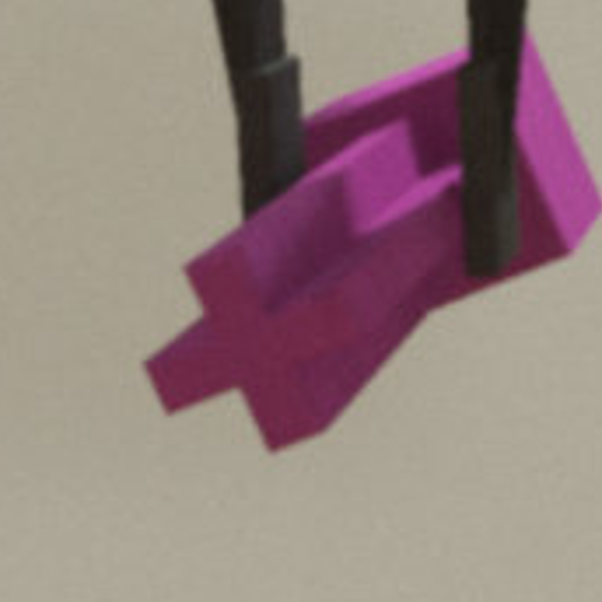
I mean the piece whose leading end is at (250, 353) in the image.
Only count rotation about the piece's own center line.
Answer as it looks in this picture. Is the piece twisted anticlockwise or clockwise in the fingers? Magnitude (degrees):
Anticlockwise, 20 degrees
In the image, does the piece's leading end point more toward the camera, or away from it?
Toward
